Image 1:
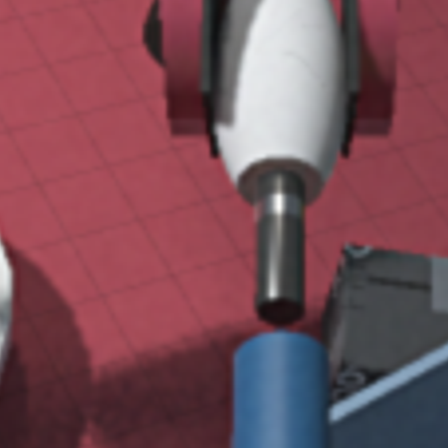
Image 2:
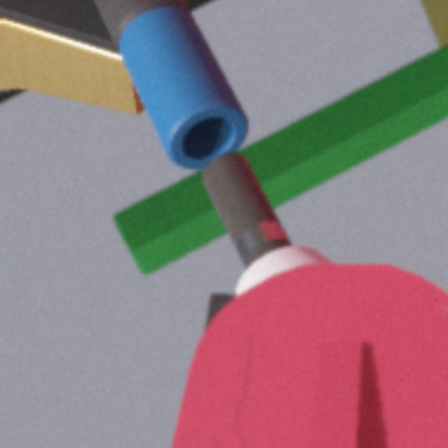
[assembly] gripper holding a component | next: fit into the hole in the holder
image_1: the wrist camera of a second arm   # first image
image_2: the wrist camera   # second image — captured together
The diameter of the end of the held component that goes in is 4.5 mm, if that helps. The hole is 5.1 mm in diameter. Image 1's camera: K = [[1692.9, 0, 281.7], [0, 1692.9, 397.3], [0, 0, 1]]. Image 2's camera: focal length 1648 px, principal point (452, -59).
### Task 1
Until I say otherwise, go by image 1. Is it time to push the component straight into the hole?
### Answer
Yes. It's lined up and straight, so slide it straight in.
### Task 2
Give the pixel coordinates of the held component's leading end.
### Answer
(280, 312)
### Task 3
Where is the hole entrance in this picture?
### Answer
(282, 356)
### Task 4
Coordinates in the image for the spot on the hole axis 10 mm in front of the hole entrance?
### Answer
(282, 263)
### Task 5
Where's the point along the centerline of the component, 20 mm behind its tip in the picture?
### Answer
(280, 138)
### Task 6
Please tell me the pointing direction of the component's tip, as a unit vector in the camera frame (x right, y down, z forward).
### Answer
[0.00, 0.84, -0.54]
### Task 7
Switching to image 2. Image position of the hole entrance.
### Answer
(209, 138)
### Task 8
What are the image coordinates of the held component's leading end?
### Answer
(225, 170)
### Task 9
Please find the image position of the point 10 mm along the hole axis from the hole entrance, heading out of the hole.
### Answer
(245, 211)
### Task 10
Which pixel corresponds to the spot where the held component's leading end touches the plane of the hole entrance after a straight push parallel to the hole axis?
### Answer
(208, 137)
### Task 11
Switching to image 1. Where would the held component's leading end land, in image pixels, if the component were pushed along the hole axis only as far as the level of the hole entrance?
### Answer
(280, 356)
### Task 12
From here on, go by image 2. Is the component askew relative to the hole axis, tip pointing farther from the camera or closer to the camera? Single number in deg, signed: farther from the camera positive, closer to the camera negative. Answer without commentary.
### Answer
0.0
